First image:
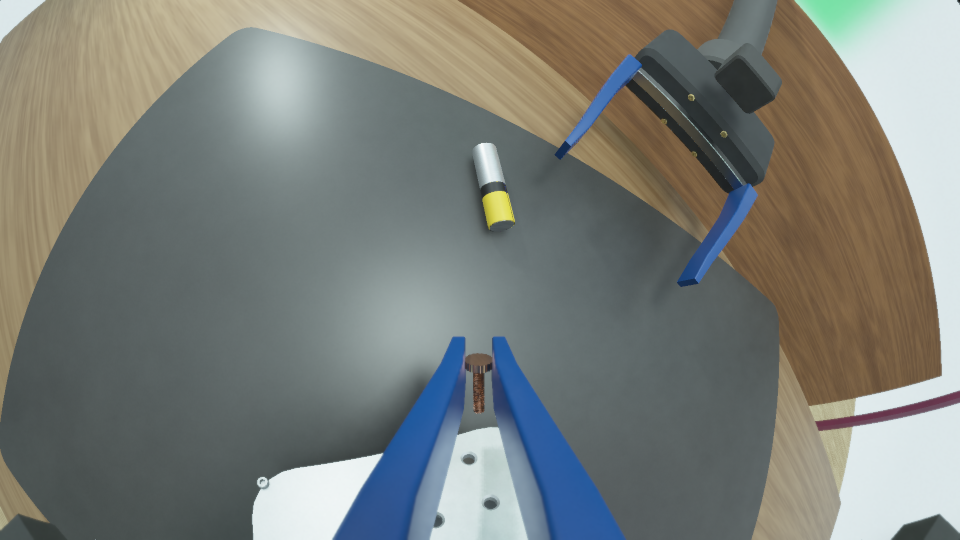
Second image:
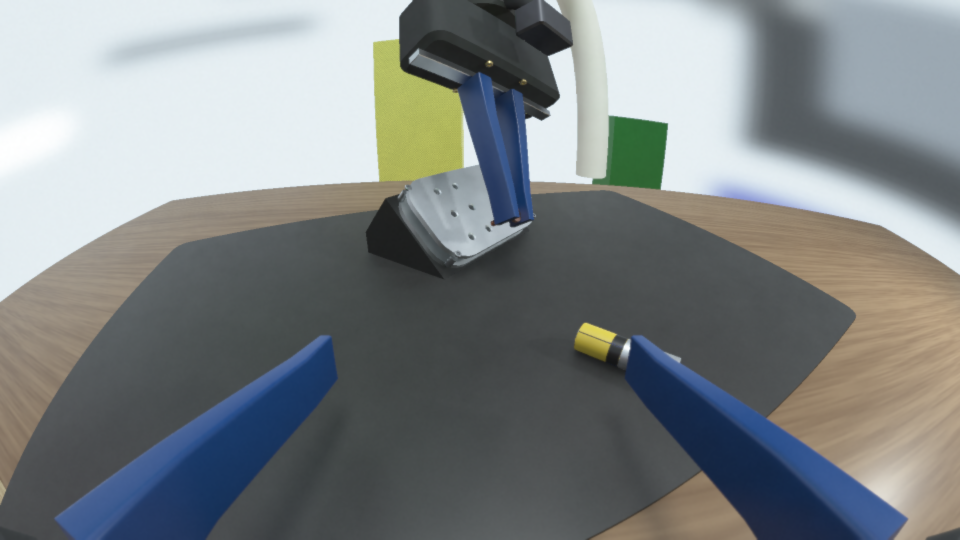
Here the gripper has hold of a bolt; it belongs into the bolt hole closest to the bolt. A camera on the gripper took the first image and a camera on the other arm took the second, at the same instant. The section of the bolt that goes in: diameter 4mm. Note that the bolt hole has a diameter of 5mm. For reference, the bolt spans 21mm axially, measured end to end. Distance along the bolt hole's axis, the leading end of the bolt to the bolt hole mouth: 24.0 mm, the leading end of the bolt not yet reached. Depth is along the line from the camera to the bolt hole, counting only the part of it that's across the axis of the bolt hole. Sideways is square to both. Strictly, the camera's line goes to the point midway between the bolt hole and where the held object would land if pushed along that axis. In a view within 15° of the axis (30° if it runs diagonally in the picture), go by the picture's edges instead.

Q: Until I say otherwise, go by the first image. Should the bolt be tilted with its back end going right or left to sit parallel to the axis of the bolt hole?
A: Right
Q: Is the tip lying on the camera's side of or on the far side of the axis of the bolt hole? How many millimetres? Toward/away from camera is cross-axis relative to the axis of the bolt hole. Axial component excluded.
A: 6.3 mm to the far side
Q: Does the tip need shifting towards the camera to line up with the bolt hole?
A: Yes
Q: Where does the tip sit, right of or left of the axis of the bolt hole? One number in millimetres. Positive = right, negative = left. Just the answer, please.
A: +1.9
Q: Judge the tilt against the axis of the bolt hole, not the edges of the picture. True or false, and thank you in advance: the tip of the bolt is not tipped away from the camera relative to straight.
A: True
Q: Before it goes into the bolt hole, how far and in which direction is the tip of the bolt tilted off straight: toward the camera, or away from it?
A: 17° toward the camera
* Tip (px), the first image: x=478, y=410
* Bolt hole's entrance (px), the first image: x=469, y=458
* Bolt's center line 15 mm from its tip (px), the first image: x=478, y=374
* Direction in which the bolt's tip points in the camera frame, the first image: [0.00, 0.98, 0.20]
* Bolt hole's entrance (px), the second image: x=472, y=236
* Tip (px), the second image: x=492, y=223
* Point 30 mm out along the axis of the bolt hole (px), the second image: x=497, y=211
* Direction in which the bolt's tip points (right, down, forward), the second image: [-0.67, 0.20, 0.71]
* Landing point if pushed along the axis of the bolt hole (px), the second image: x=472, y=243
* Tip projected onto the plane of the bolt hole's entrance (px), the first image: x=475, y=445
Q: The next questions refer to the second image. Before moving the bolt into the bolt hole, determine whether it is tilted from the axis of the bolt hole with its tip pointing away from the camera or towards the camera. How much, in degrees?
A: Can't tell exactly from this view: somewhere between 25 degrees towards and 23 degrees away. I'd look again from closer, or from another side.
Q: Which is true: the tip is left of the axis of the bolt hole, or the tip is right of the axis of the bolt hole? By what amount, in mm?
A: 3.7 mm right
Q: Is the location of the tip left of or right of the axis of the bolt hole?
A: Right
